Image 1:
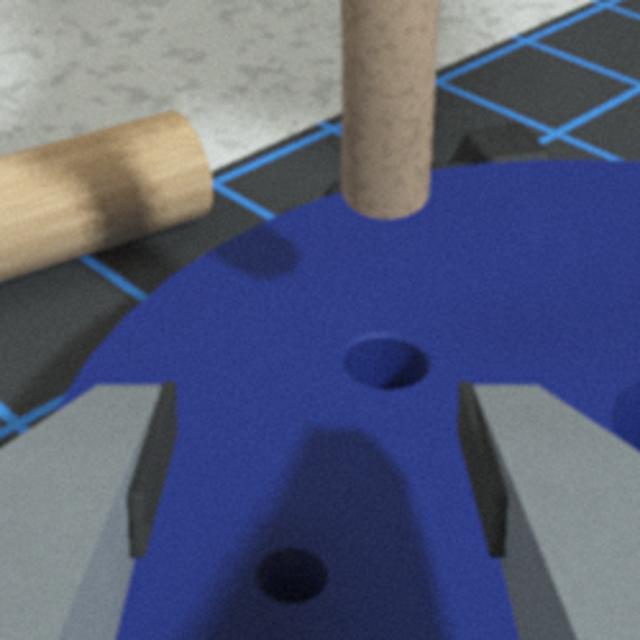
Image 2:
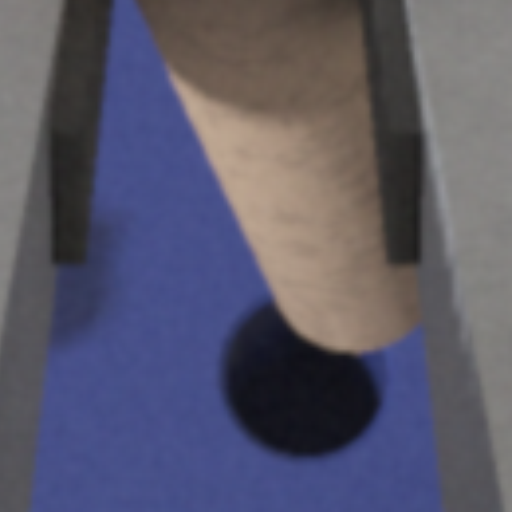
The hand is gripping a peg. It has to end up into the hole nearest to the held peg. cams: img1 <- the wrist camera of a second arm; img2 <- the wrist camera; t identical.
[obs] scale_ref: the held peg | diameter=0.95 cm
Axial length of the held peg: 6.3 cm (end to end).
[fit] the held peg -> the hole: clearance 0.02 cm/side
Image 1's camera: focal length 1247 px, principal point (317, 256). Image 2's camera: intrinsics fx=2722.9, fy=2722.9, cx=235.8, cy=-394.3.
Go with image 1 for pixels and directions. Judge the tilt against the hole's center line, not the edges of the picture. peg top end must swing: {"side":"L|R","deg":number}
{"side":"R","deg":1.5}

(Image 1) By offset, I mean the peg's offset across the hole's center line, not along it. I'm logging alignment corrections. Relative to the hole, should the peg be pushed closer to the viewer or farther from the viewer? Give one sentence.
It should be pushed closer to the viewer.

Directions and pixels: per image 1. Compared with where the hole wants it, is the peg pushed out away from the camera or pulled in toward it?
Pushed out

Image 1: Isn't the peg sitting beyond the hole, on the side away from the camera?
Yes

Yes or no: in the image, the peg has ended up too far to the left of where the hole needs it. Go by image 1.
Yes

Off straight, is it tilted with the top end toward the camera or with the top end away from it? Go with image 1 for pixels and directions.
Top toward

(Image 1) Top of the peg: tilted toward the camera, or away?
Toward

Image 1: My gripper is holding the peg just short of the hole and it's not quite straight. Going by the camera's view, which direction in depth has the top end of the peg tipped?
Toward the camera
